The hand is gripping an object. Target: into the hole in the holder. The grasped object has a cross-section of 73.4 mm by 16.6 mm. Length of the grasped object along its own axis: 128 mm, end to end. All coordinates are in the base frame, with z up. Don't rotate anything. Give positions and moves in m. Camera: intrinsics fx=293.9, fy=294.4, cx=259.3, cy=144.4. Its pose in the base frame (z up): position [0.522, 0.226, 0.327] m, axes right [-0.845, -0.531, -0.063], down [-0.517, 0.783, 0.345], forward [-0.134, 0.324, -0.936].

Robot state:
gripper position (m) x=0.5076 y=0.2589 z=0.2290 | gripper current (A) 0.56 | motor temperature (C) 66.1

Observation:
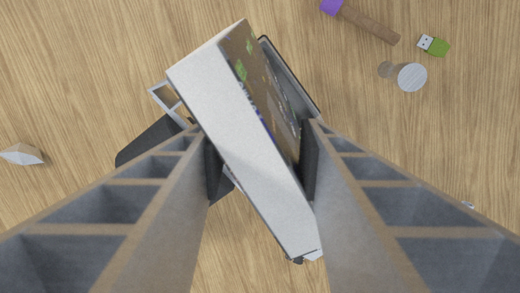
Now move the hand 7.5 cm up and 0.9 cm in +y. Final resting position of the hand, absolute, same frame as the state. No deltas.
x=0.5076 y=0.2679 z=0.3040
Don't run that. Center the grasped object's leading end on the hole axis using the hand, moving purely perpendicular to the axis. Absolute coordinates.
x=0.4827 y=0.2667 z=0.2261
